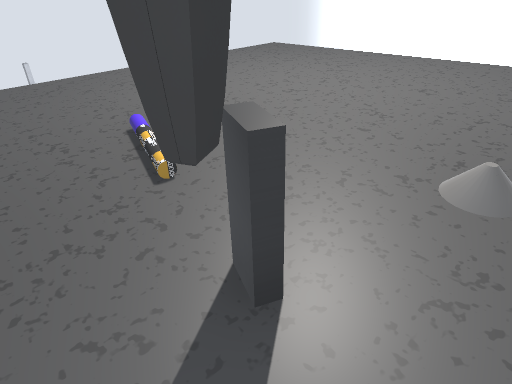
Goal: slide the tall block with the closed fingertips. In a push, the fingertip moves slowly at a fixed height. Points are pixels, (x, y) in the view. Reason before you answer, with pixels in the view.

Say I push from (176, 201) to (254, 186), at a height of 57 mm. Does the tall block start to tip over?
Center of mass: (253, 208)
The push is 57 mm up, and the edge of the base is 8 mm past the center of mass.
Tipping takes table friction over about 0.1, and most tables have more.
Answer: Yes.
